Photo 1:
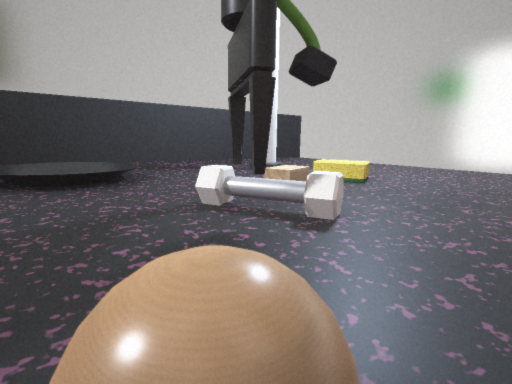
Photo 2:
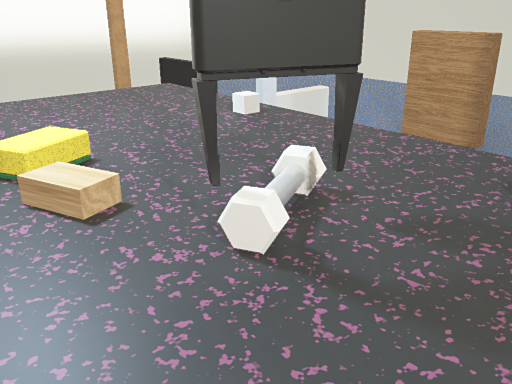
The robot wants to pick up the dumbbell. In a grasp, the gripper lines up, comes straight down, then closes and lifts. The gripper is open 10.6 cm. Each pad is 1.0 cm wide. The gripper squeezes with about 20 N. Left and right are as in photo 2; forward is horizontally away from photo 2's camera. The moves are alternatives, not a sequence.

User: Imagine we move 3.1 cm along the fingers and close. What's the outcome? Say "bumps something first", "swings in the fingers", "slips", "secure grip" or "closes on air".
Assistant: swings in the fingers

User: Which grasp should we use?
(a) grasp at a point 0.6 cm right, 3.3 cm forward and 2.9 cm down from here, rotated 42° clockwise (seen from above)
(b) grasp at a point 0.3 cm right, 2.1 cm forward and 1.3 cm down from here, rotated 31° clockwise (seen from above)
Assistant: (a)

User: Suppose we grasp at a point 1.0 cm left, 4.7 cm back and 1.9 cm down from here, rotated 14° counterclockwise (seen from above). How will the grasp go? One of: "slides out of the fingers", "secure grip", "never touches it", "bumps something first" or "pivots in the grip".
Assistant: slides out of the fingers

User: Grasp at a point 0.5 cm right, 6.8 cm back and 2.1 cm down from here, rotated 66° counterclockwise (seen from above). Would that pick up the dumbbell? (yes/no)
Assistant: no

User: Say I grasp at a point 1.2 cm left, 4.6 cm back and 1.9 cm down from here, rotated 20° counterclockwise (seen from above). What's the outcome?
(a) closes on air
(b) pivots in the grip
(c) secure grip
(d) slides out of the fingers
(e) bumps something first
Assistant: d

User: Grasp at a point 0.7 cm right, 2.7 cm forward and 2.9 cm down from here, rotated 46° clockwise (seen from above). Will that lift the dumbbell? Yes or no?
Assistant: Yes

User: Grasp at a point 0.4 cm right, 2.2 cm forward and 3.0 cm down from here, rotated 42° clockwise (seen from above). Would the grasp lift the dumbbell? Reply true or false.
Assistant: true

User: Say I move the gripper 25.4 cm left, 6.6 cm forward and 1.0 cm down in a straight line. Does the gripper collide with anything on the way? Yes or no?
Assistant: No

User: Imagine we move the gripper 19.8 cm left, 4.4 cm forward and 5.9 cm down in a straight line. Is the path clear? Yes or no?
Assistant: No
